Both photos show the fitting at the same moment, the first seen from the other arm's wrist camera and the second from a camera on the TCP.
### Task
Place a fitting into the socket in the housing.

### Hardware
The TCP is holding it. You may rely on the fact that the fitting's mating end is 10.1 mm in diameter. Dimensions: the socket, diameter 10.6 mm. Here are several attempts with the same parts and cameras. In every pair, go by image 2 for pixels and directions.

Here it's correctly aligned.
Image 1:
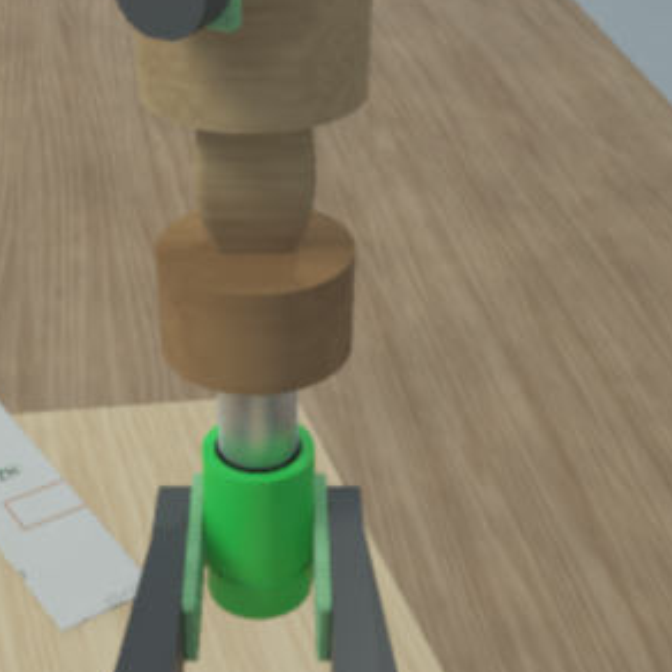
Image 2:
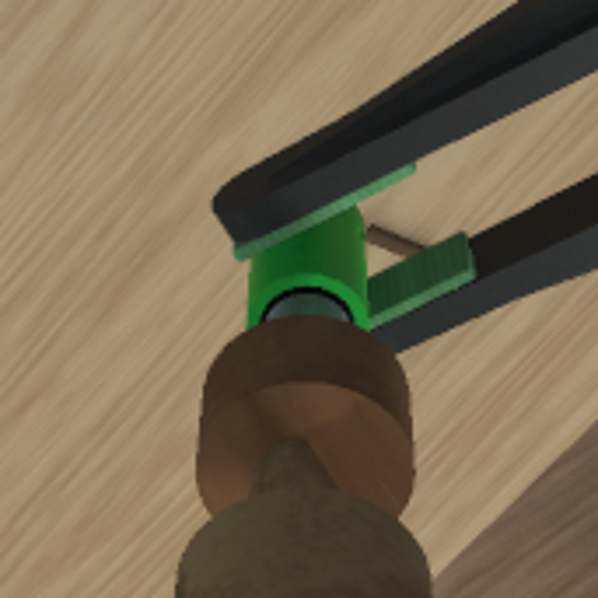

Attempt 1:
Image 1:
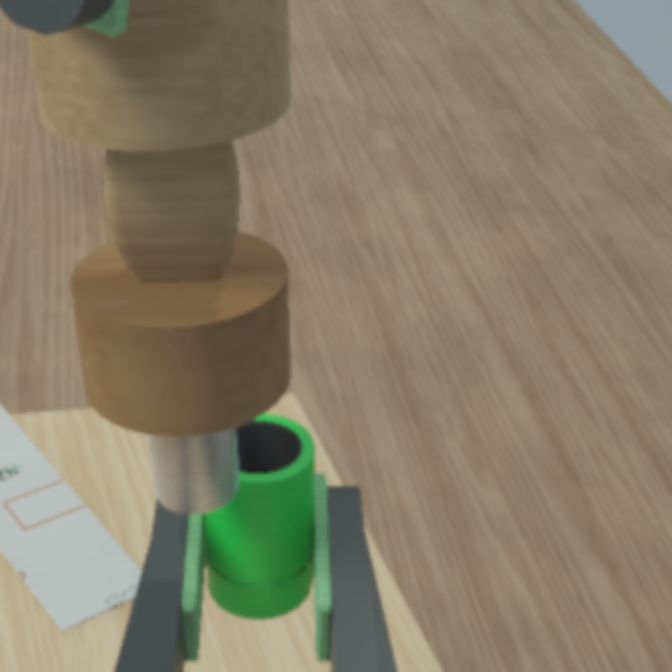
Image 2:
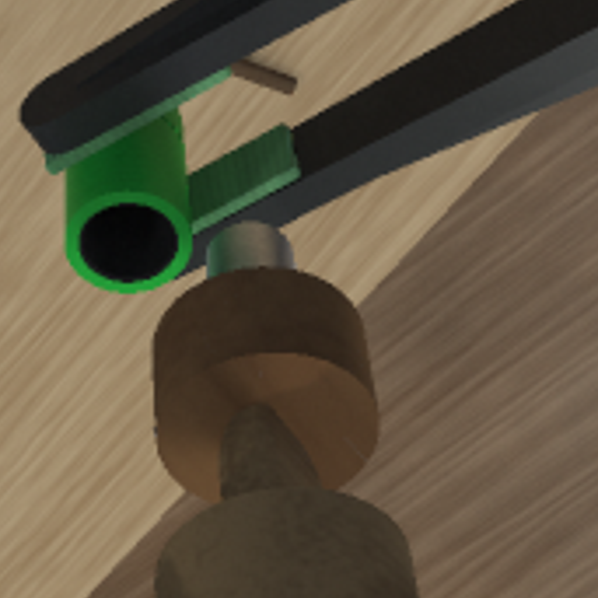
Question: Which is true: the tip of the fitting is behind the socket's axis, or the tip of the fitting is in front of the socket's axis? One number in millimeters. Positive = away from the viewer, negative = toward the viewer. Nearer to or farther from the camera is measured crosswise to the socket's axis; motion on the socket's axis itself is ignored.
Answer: 0.9
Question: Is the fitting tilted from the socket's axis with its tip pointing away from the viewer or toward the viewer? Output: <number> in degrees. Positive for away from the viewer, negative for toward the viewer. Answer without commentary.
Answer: -2
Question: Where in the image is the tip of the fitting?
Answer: (249, 254)

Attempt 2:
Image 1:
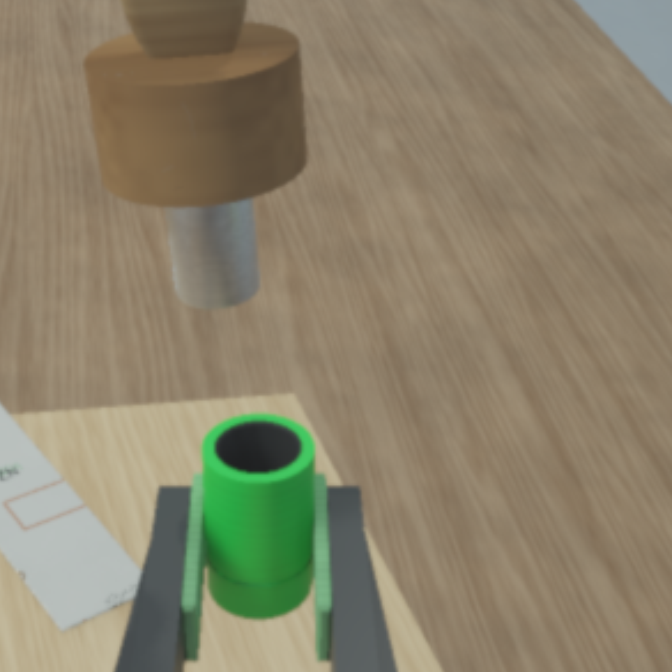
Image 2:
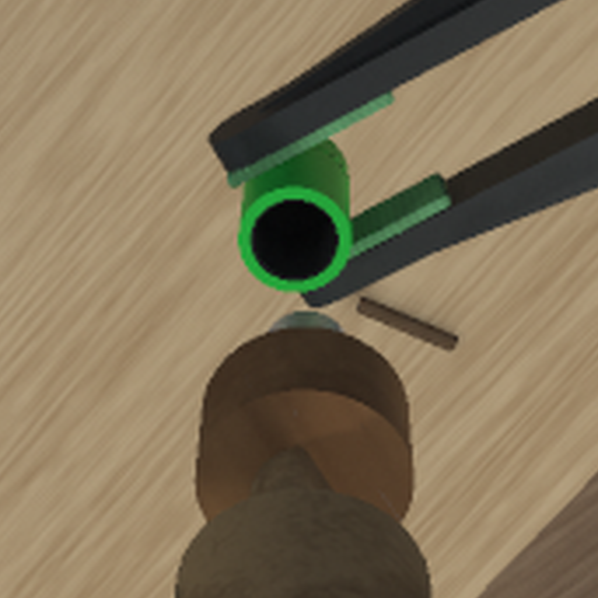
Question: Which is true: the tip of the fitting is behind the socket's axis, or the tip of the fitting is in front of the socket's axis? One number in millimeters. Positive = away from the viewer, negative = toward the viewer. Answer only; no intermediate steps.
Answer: 4.1
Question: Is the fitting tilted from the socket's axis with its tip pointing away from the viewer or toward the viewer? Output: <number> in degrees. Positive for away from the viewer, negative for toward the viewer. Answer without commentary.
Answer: -5
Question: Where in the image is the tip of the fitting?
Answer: (306, 345)

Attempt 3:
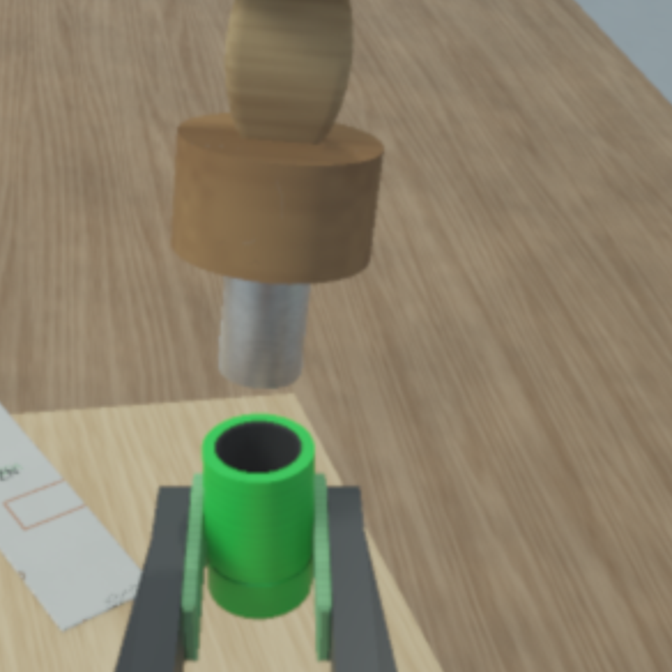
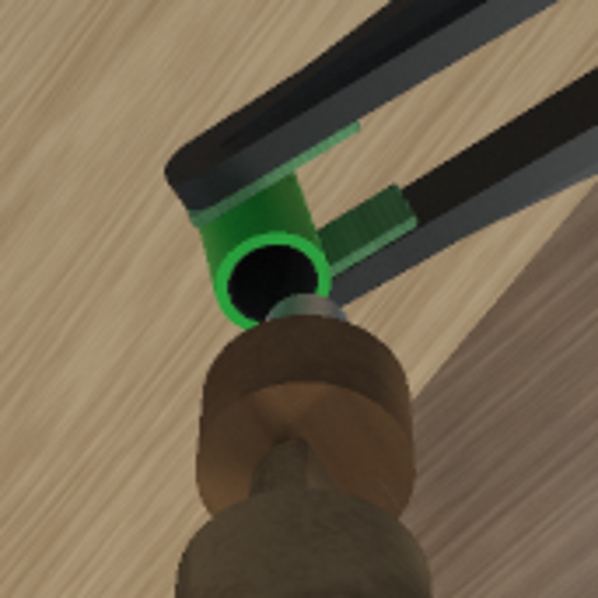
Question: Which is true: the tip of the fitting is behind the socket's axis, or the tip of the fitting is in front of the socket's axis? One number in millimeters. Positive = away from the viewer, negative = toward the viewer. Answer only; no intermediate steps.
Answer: -1.0
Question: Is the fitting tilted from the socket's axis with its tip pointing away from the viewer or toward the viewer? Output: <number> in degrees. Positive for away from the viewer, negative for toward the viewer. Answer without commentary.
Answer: 3
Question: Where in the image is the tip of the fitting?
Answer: (307, 328)

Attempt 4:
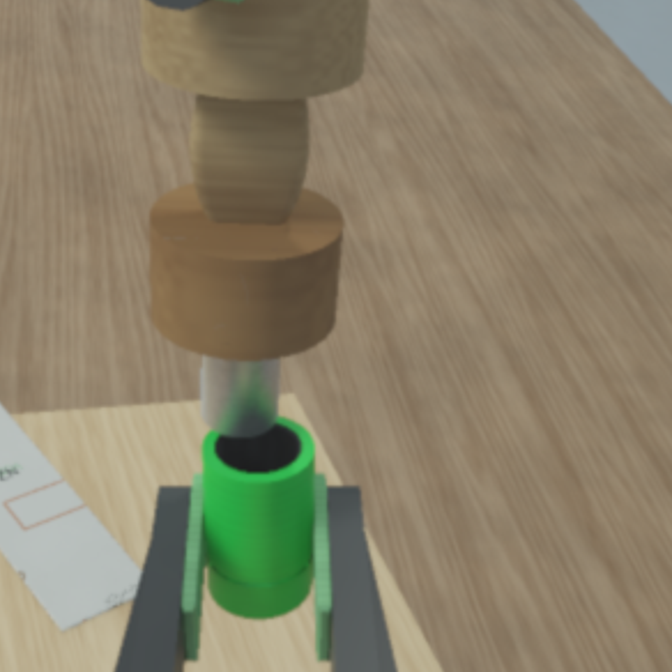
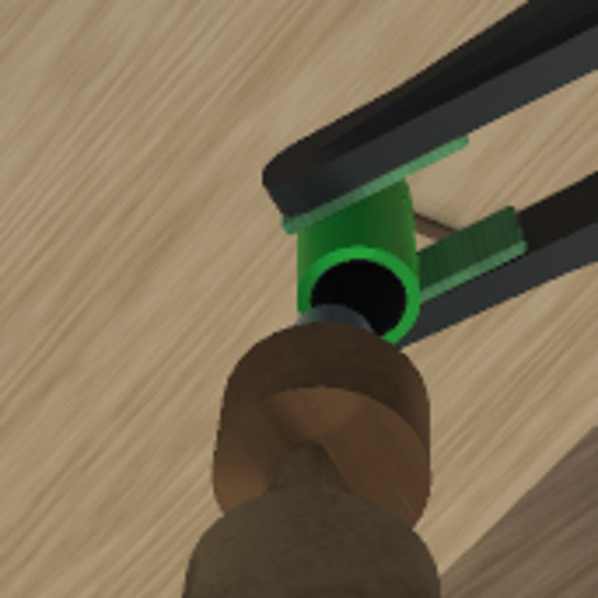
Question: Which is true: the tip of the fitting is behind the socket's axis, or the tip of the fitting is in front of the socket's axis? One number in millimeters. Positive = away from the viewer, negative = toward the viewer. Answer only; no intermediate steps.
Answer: 4.6
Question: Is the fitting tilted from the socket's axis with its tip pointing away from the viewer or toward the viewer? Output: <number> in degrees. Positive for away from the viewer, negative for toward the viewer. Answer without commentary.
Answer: 2
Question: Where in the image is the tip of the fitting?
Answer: (331, 339)
